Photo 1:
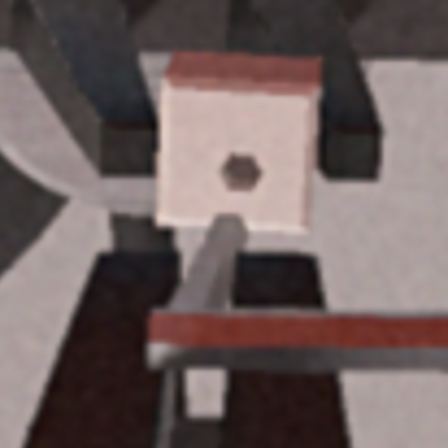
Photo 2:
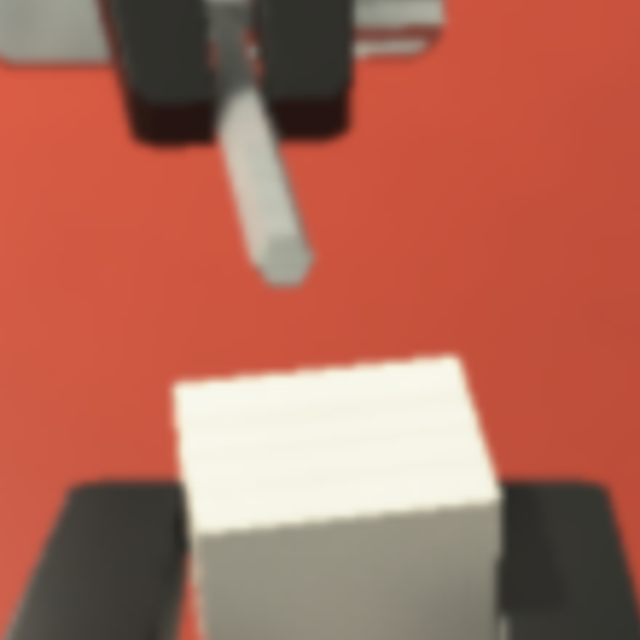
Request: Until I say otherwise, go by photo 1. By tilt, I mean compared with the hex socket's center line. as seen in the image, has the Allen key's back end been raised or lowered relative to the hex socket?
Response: it's been raised.

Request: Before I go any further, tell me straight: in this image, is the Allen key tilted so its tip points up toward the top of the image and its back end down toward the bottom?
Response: No
